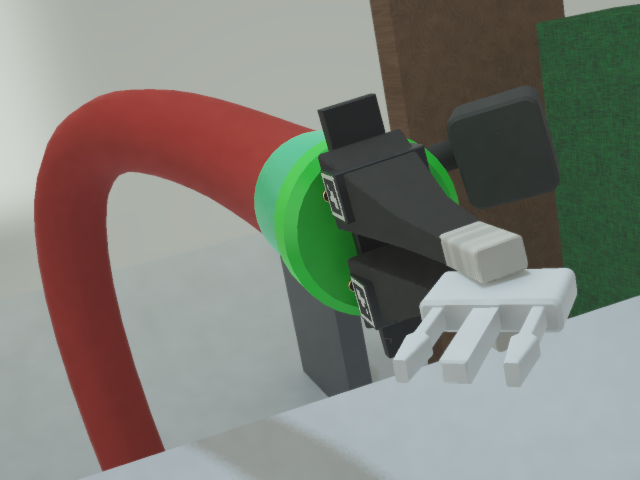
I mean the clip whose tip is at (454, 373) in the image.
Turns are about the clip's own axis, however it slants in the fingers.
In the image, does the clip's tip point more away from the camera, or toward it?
Toward
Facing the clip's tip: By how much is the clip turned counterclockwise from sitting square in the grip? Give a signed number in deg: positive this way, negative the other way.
-5
